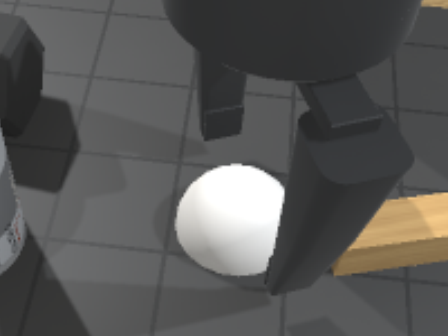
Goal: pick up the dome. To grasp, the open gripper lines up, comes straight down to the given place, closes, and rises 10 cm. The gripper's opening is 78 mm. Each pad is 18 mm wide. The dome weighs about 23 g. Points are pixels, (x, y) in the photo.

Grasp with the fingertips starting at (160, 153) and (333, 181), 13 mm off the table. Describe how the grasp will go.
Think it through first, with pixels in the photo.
Way in: clear.
The fingers overlap it by 9 mm from their tips.
They meet a corner or a slope.
That's too steep for friction to hold.
Answer: It slips out of the fingers as they lift.
